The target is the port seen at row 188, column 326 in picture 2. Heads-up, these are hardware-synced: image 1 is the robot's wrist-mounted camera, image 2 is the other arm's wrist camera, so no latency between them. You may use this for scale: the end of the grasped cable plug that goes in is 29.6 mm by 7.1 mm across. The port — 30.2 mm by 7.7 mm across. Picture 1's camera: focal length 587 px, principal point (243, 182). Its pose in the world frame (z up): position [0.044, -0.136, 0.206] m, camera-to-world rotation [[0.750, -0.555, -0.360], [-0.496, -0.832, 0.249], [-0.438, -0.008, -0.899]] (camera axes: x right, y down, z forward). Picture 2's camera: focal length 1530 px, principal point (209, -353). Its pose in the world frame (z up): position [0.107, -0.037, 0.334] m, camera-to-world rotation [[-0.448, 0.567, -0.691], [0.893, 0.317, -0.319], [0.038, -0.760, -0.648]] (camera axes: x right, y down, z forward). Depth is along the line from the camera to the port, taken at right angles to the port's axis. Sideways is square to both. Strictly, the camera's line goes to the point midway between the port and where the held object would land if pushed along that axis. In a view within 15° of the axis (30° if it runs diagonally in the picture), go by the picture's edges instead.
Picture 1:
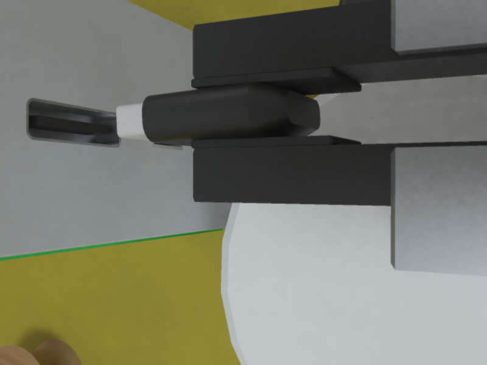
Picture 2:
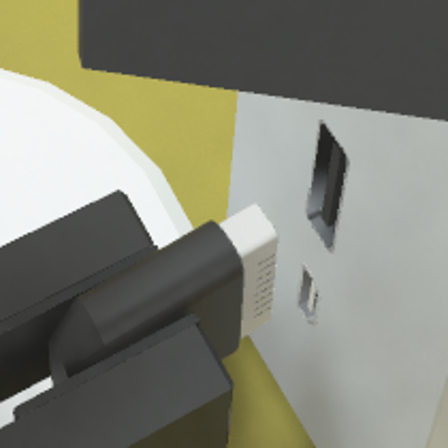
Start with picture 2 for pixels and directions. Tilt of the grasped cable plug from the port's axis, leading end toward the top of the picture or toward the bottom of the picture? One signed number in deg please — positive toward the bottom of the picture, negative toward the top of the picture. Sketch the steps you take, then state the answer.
Leading end at (263, 262)
30 mm back along its center line: (109, 355)
If it were straight, that would be at (105, 348)
The difference has a component of 8.1 px toward the bottom of the picture
At about 6.64 px/mm, that's 8.1 / 6.64 = 1.2 mm
Its tail end leans asin(1.2 / 30) = 2° that way, so its leading end points toward the top of the picture
Answer: -2

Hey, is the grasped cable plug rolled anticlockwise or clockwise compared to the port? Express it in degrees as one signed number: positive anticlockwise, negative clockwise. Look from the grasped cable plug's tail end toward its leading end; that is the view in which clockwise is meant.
1

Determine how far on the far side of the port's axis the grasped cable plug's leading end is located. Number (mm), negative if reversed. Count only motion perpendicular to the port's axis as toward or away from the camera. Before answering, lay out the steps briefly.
Picture 2: leading end at (263, 262), port at (326, 188)
Picture 1: leading end at (153, 126), port at (78, 125)
Let g be the gap along the axis, d the offset away from picture 2's camera, and s the offset downward in picture 2
s ≈ 5.7 mm
In picture 2 it looks 15.1 mm out along the axis: 0.94 g + 0.34 d = 15.1
In picture 1 it looks 1.6 mm across the axis (down is positive): 0.52 d - 0.86 s = 1.6
Solving: g = 11.5 mm, d = 12.5 mm
Answer: 12.5

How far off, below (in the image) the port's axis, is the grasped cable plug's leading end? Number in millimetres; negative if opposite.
5.7
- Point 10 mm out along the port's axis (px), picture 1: (113, 122)
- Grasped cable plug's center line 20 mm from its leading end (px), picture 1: (226, 119)
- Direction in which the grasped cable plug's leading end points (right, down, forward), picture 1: [-0.90, 0.05, 0.43]
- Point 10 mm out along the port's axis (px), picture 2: (275, 215)
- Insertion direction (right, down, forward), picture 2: [0.86, -0.30, 0.40]
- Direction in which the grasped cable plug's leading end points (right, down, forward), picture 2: [0.84, -0.33, 0.42]
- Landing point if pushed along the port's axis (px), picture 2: (320, 231)
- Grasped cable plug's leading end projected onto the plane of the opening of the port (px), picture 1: (115, 128)

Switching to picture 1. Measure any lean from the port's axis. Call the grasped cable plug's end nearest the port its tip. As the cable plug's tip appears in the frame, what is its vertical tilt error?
Tip tilted down

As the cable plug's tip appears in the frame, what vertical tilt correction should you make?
Tip tilted up

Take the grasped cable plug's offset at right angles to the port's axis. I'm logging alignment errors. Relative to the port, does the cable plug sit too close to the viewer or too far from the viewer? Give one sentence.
It sits too far from the viewer.

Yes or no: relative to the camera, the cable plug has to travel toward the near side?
Yes

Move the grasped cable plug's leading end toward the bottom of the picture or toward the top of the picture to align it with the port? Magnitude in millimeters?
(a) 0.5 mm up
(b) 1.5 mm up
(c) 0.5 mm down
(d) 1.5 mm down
b

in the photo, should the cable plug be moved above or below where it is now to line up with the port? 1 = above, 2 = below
1
